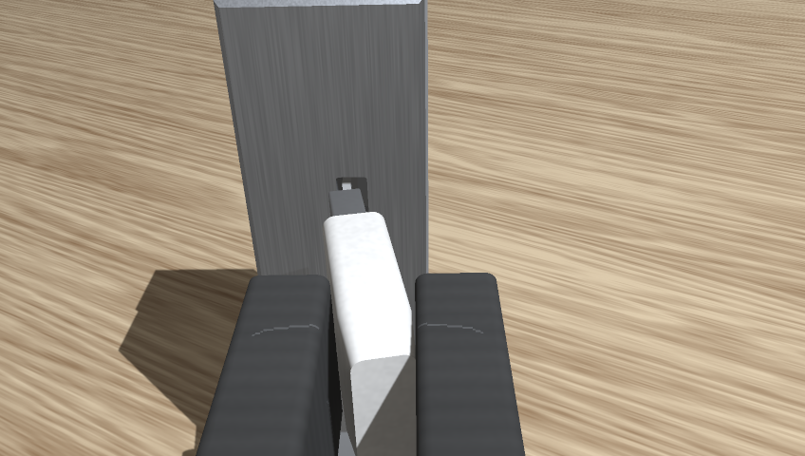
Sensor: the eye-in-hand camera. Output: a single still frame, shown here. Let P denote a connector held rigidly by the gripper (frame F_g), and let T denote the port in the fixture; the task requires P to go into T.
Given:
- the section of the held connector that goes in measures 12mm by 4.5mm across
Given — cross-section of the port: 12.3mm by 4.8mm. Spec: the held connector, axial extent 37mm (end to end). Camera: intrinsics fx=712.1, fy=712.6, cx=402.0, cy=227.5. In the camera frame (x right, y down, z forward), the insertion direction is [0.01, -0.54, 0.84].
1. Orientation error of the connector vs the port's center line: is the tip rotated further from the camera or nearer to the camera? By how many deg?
Further, 2°
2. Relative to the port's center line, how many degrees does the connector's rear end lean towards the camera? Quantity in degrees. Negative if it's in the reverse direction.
2
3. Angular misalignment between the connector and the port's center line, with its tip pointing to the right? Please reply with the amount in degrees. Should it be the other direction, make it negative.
-10
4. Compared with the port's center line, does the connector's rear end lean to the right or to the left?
Right
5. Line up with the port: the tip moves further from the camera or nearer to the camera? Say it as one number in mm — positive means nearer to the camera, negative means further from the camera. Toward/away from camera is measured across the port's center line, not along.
-3.7
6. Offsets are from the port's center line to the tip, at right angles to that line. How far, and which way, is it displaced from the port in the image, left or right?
0.7 mm left
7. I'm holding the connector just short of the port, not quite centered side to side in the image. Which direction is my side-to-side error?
Leftward.
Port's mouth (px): (353, 211)
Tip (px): (346, 225)
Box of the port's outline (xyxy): [335, 177, 370, 243]
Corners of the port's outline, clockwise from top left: (335, 177), (366, 177), (370, 243), (341, 243)
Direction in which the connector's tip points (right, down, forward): [-0.17, -0.52, 0.84]
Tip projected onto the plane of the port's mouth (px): (351, 190)
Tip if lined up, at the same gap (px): (348, 247)
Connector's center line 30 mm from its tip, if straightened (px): (326, 373)
